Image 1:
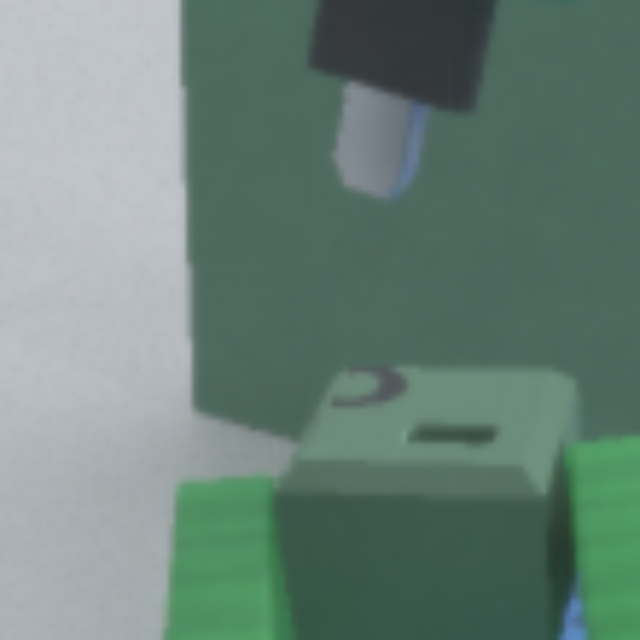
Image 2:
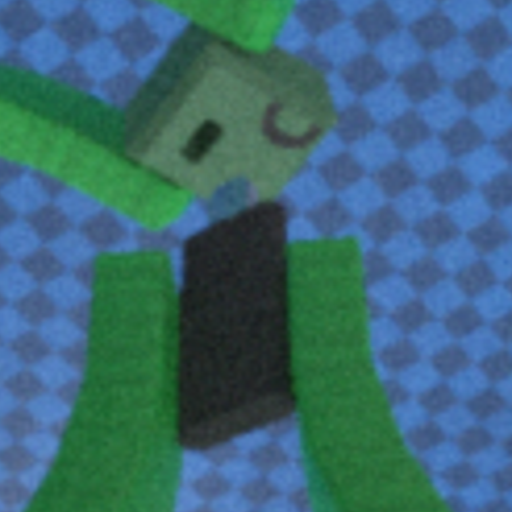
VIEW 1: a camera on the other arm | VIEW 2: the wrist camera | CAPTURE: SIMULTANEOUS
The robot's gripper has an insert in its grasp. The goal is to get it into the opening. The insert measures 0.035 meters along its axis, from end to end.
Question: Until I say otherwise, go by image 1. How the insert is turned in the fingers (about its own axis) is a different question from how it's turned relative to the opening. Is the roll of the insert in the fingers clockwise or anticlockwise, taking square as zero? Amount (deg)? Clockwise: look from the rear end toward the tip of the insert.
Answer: 29° anticlockwise
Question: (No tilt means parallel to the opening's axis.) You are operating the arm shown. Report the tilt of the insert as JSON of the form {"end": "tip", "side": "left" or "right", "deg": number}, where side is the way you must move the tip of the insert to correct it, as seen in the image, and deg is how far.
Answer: {"end": "tip", "side": "right", "deg": 14}
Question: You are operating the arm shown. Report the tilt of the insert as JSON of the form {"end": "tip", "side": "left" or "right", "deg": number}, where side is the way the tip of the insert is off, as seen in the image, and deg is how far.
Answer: {"end": "tip", "side": "left", "deg": 14}
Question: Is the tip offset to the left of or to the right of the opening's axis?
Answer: left
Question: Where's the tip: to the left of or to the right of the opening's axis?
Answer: left
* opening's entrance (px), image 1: (451, 433)
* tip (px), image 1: (370, 190)
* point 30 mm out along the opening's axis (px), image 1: (426, 23)
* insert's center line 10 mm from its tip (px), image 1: (396, 50)
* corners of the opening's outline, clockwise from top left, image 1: (411, 423), (498, 425), (492, 442), (404, 440)
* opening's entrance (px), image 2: (201, 141)
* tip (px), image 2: (233, 184)
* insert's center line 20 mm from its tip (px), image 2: (234, 313)
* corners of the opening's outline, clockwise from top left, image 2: (206, 117), (225, 129), (197, 165), (177, 154)
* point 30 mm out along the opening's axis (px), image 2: (214, 266)
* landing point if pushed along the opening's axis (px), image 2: (223, 115)
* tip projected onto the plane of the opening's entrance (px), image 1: (387, 431)
